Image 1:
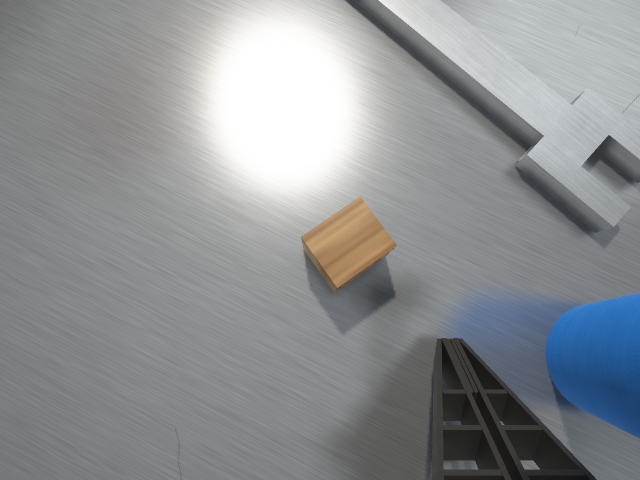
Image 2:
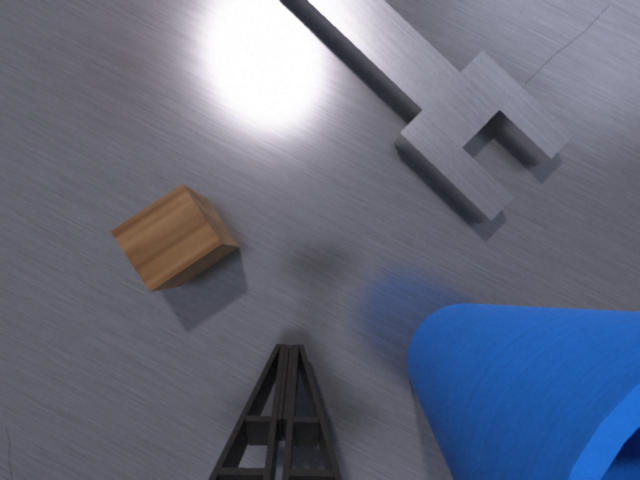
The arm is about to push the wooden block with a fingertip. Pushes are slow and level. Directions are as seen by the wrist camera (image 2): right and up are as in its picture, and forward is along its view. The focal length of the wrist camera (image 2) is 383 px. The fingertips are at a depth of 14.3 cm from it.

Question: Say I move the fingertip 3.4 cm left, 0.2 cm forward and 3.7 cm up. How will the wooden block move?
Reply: It slides along with almost no turn.

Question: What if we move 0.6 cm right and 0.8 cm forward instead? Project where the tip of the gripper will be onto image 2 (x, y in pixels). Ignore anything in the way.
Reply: (307, 349)

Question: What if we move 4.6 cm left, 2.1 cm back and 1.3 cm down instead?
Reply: (139, 415)
